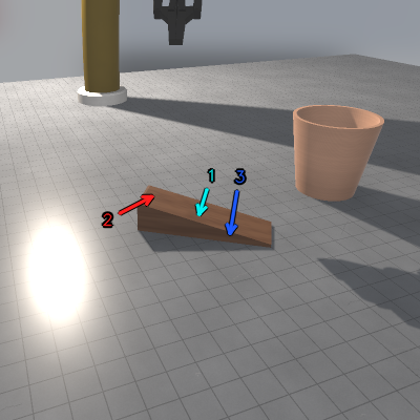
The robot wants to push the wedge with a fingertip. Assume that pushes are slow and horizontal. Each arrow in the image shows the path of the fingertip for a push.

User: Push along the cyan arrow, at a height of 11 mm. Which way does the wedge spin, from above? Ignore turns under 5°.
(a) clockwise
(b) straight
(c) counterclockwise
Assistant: a
